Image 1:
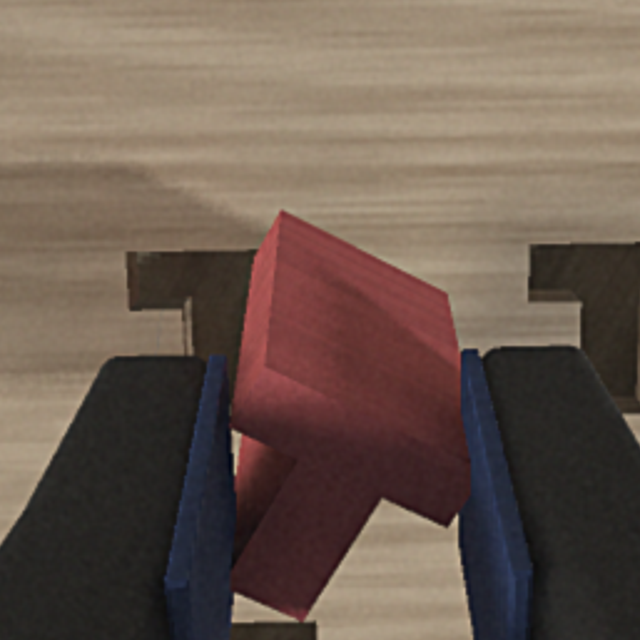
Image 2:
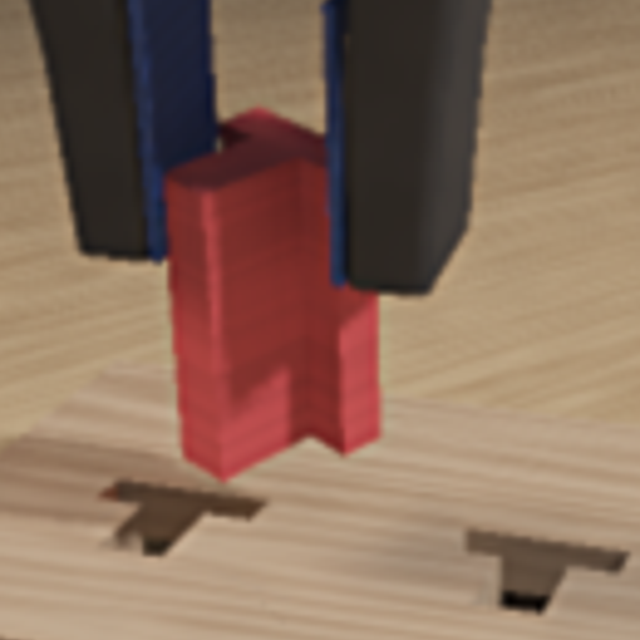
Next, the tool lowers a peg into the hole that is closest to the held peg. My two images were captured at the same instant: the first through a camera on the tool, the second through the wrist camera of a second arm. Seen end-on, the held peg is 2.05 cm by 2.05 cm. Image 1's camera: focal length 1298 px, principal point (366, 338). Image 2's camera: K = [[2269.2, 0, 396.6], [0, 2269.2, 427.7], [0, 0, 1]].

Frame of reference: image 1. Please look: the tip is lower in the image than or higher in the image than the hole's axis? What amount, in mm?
3.9 mm higher
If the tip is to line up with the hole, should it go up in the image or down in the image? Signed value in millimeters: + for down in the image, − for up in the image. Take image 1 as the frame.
+3.9
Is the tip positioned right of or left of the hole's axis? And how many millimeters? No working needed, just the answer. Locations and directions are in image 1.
12.5 mm right
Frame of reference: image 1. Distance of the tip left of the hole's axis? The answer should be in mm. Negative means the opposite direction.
-12.5
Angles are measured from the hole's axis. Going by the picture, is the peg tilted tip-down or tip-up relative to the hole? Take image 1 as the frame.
tip-up
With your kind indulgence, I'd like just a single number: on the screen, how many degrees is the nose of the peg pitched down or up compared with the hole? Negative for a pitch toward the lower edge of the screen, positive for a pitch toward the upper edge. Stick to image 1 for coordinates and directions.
+11°
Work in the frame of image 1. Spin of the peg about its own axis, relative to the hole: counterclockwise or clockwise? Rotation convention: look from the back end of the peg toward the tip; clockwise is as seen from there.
Clockwise
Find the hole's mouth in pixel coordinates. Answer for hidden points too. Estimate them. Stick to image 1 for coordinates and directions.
(219, 338)
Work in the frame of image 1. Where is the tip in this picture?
(320, 328)
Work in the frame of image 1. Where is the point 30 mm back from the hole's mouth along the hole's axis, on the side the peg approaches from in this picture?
(188, 409)
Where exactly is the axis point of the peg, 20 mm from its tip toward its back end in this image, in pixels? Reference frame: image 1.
(319, 412)
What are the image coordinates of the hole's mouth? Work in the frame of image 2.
(162, 520)
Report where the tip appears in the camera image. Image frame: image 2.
(265, 438)
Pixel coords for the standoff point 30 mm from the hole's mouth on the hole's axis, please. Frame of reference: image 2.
(159, 294)
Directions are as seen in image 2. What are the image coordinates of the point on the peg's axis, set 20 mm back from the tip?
(257, 297)
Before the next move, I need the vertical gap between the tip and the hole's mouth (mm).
11.5
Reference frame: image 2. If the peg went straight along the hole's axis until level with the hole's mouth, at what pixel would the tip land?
(265, 523)
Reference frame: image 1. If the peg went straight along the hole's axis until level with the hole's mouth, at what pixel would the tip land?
(323, 306)
